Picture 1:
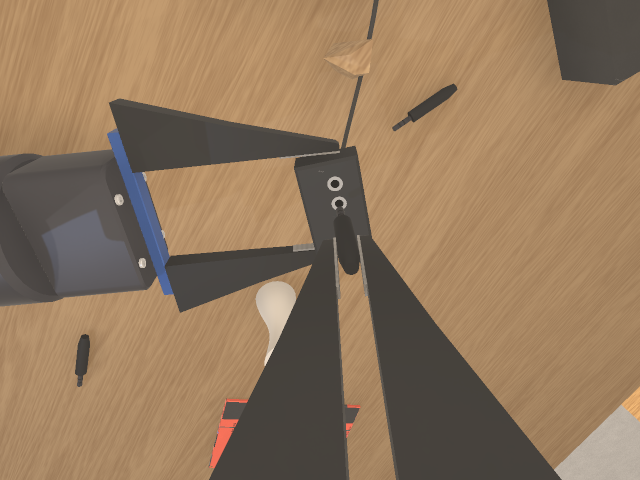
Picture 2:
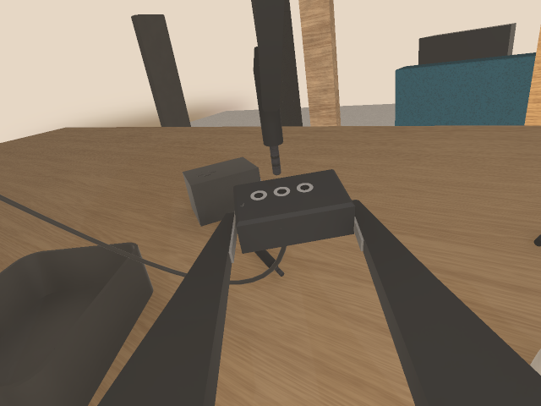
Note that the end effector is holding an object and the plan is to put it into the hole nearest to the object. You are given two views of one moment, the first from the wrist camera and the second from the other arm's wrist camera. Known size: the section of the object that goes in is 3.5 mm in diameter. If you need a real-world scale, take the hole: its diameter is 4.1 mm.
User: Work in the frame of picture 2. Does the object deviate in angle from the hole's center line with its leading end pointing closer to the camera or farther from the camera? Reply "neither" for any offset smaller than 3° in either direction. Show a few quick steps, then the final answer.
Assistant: Leading end at [277, 173]
20 mm back along its center line: [271, 127]
If it were straight, that would be at [271, 128]
The difference has a component of 0.9 px farther from the camera
At about 1.06 px/mm, that's 0.9 / 1.06 = 0.8 mm
Its tail end leans asin(0.8 / 20) = 2° that way, so its leading end points closer to the camera
Answer: neither
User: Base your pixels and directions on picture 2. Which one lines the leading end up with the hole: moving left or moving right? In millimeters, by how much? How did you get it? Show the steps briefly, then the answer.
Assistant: Leading end at [277, 173], hole at [281, 191]
Gap along the axis ≈ 8.9 mm
Pushed straight in, it lands at [279, 191]
Its miss has a component of 2.6 px left
Scale that way ≈ 2.33 px/mm
Offset = 2.6 / 2.33 = 1.1 mm
Answer: 1.1 mm right
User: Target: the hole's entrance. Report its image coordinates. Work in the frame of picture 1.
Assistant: [339, 203]
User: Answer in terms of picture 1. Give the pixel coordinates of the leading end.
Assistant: [339, 209]
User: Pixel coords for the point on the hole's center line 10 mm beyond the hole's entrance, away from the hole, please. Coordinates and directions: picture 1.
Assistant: [340, 212]
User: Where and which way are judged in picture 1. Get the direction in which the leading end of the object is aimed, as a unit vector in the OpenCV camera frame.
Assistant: [-0.04, -0.49, 0.87]
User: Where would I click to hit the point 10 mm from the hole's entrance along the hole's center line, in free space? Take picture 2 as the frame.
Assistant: [279, 171]
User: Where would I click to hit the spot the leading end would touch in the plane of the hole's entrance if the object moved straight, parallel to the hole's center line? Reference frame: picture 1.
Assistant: [339, 201]
